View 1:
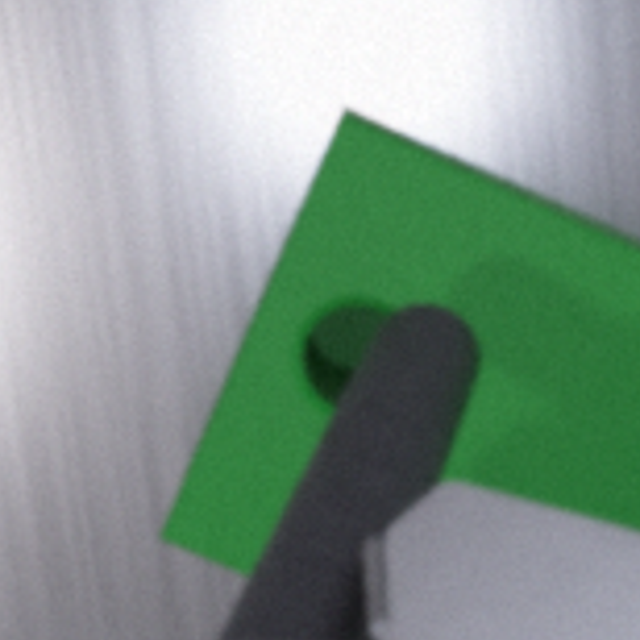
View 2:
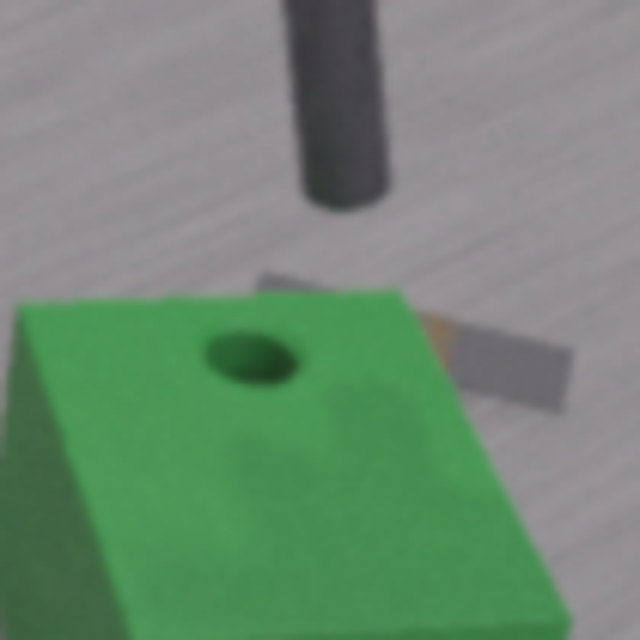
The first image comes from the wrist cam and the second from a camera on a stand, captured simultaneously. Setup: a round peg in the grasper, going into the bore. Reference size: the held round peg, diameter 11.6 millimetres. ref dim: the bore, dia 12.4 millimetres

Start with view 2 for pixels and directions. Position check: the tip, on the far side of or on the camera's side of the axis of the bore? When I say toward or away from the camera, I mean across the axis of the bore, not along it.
camera's side

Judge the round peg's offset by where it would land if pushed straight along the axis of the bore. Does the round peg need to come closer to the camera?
No.
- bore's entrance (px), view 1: (355, 360)
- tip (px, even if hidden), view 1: (425, 355)
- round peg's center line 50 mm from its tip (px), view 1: (348, 536)
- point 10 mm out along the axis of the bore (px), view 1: (355, 372)
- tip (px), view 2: (346, 190)
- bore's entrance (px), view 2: (252, 351)
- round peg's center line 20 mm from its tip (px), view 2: (333, 50)
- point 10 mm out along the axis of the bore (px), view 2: (263, 287)
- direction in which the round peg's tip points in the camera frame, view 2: [0.12, 0.91, 0.40]
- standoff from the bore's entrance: 27.7 mm
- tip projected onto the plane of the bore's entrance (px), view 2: (313, 372)
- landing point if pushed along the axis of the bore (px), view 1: (419, 323)

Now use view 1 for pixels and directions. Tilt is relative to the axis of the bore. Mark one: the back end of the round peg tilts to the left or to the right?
left

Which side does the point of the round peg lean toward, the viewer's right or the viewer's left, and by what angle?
The viewer's right, 9°
